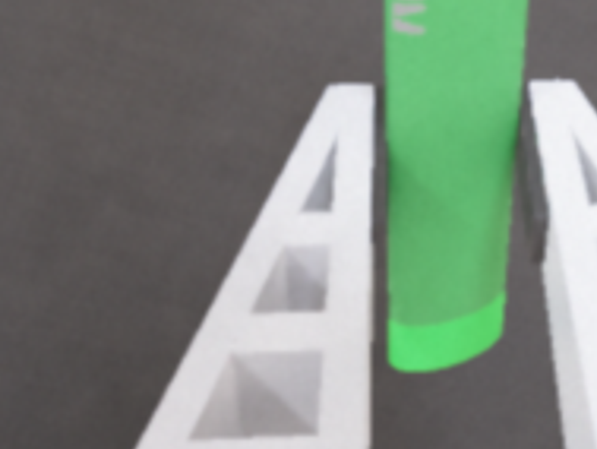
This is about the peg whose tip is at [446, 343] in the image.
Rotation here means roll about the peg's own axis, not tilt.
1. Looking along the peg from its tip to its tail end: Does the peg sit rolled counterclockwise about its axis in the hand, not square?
no
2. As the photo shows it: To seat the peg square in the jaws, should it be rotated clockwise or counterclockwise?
clockwise
